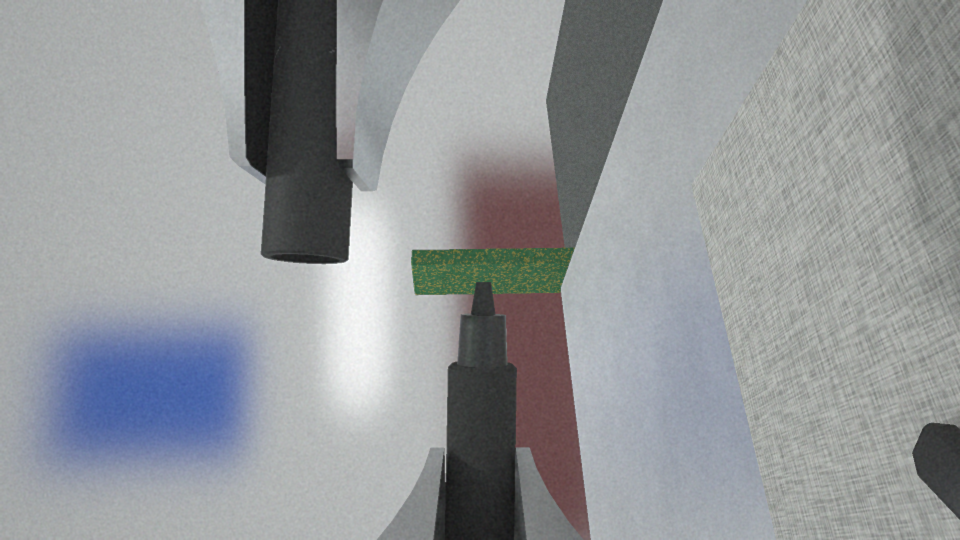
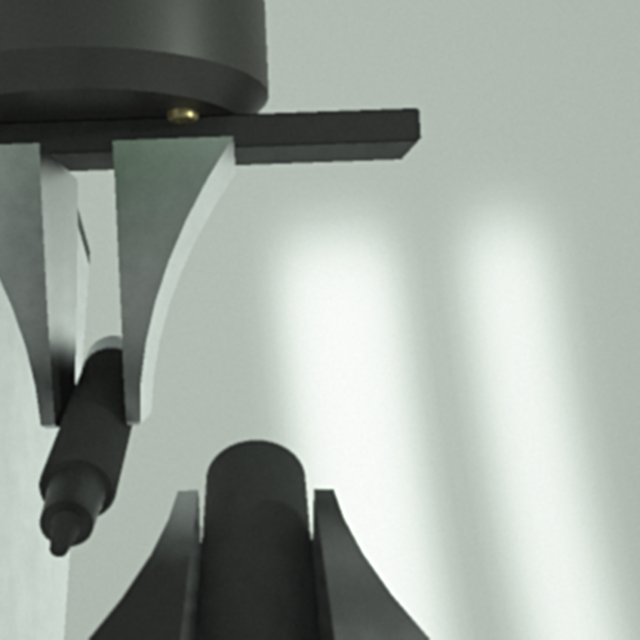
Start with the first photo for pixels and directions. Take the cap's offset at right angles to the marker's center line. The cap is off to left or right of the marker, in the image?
Left
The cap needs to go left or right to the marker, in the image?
Right
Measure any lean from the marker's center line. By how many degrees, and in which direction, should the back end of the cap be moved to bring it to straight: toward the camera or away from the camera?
5.4°, toward the camera
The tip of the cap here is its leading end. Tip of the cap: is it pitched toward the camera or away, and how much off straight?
Toward, 5.4°
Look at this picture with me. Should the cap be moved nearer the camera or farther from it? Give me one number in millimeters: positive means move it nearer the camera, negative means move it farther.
-8 mm
